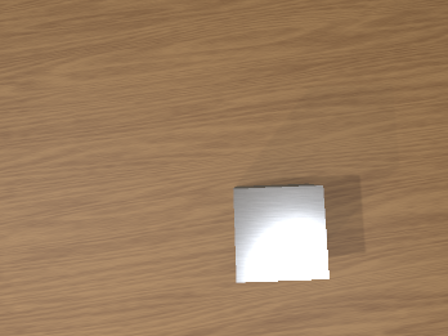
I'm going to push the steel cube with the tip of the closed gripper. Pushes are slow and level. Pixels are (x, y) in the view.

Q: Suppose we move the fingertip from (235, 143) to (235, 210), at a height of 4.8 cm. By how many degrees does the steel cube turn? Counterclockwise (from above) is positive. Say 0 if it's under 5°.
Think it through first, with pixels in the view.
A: In the view, it goes mostly down.
The center of mass is at (276, 227). Projected to the push's height, it's at (279, 231).
The push's line passes left of the center of mass.
Pushing down, left of the center of mass, turns it counterclockwise.
Answer: 21
